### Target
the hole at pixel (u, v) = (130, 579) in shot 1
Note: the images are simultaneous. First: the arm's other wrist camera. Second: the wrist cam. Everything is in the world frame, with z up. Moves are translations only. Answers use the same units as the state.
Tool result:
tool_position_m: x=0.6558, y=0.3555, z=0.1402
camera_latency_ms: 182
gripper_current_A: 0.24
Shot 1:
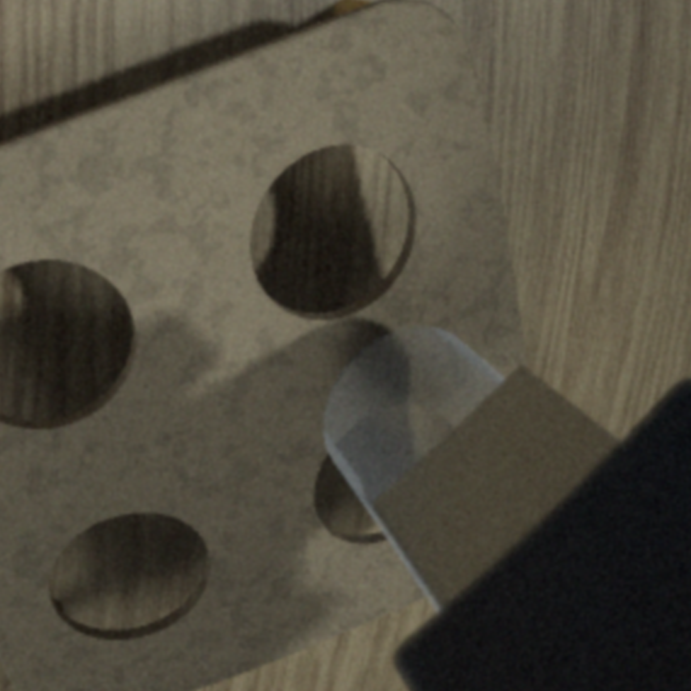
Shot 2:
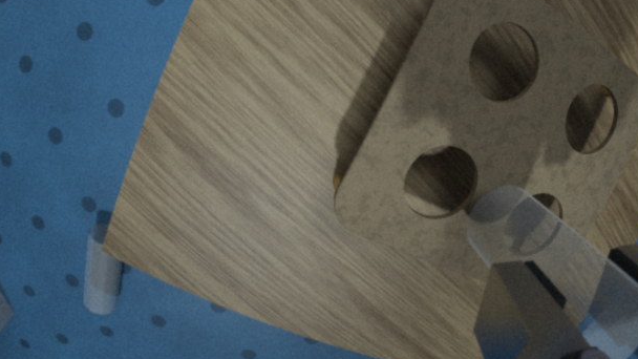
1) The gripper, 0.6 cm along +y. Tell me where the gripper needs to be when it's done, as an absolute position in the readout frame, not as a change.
x=0.6558, y=0.3615, z=0.1402
